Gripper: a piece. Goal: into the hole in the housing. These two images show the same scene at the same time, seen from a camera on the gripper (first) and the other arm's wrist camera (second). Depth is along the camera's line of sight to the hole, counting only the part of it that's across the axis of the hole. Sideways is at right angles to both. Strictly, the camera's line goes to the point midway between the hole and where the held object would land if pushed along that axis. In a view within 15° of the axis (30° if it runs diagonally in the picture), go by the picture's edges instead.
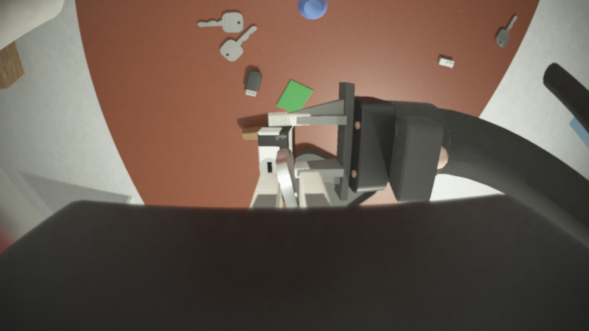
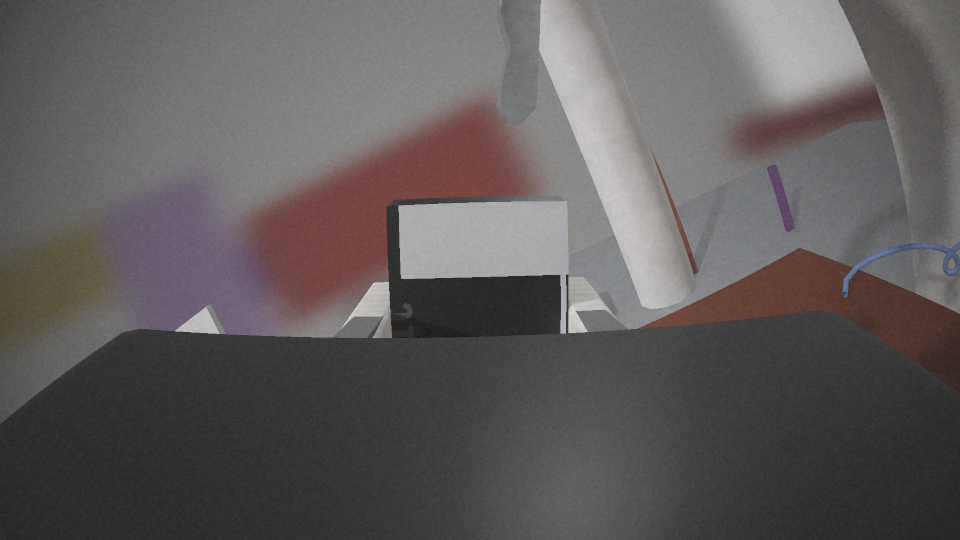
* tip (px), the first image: (290, 154)
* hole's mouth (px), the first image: (269, 167)
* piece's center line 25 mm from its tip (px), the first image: (290, 169)
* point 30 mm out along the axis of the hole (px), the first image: (257, 190)
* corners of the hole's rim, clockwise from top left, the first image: (266, 161), (272, 161), (272, 173), (267, 173)
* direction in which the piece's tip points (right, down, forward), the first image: [-0.02, -0.30, 0.95]
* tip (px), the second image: (512, 124)
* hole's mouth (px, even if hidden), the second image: (442, 204)
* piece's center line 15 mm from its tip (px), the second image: (516, 40)
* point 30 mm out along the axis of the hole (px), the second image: (440, 65)
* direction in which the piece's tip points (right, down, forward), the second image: [-0.06, 0.98, 0.20]
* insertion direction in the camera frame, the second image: [0.03, 1.00, 0.07]
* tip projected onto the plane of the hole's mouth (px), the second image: (515, 193)
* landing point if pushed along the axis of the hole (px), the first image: (292, 148)
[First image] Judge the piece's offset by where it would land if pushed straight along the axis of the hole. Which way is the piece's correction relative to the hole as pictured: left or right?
Left
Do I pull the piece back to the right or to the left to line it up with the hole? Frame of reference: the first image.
left
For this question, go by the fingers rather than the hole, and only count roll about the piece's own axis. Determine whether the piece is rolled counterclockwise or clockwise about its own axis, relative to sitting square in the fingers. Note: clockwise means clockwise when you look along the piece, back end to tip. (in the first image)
counterclockwise
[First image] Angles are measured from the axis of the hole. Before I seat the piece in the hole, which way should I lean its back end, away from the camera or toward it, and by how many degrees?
Away from the camera, by 7.7 degrees.
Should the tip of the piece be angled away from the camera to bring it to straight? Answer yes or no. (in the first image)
no
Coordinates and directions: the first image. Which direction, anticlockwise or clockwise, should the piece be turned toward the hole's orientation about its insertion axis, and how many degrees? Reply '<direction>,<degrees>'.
clockwise,13.8
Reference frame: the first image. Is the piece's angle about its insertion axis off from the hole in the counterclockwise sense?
Yes.
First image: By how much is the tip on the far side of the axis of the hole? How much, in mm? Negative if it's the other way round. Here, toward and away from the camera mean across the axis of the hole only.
-17.9
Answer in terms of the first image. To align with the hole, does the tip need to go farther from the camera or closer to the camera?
farther
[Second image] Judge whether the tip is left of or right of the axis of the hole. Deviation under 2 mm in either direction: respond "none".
right
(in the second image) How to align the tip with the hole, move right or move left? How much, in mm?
13.0 mm left
